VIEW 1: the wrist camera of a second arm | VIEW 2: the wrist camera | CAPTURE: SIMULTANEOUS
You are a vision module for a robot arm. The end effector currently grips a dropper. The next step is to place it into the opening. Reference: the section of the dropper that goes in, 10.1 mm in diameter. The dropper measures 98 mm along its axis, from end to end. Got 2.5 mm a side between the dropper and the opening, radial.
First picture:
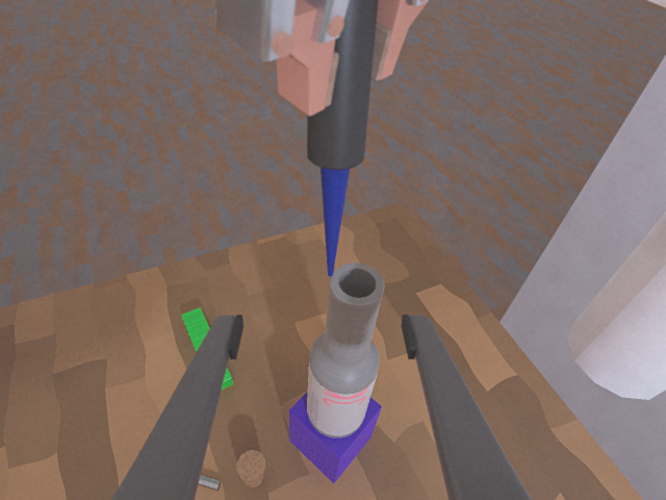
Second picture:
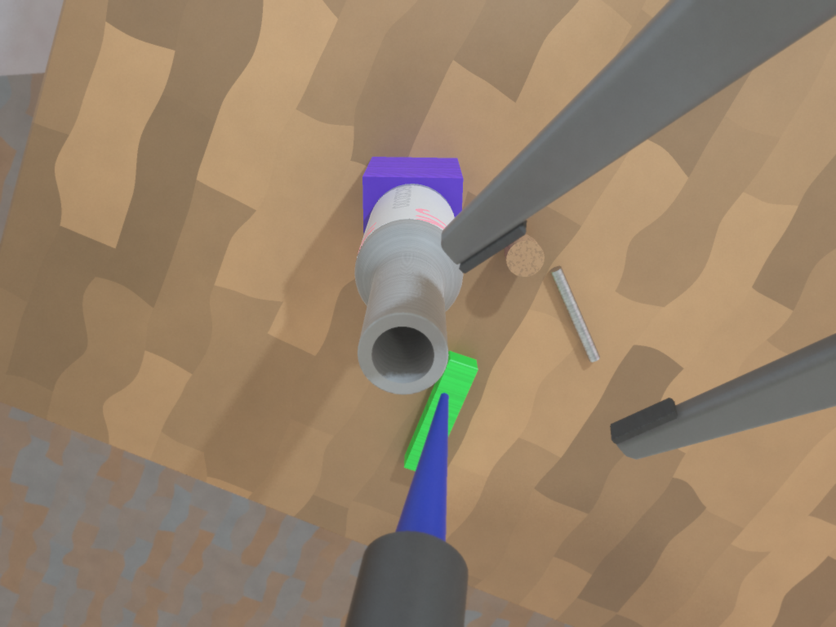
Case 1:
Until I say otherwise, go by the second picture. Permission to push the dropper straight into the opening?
No. Tilt the dropper's tail end 7.3° to the right and 8.1° toward the viewer, pivoting on its leading end. Shift the dropper 9.9 mm to the left and 6.5 mm toward the viewer. Then slide it straight in.
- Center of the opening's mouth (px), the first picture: (357, 282)
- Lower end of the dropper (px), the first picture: (330, 274)
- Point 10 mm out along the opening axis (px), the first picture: (360, 266)
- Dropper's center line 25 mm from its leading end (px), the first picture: (332, 219)
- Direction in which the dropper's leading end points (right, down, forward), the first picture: [-0.03, 0.80, 0.60]
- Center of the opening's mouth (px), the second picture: (402, 355)
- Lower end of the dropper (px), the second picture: (444, 396)
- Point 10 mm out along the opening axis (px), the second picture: (401, 374)
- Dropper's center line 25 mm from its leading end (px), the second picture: (431, 471)
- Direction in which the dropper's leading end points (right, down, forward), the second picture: [0.14, -0.49, 0.86]
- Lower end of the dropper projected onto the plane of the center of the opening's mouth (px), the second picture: (443, 379)
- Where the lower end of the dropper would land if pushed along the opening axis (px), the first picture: (329, 288)
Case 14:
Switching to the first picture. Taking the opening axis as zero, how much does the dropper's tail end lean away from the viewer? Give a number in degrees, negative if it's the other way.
+10.5
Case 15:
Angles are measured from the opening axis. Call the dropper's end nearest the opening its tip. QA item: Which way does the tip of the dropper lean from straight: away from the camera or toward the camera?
The tip leans 10.5° toward the camera.
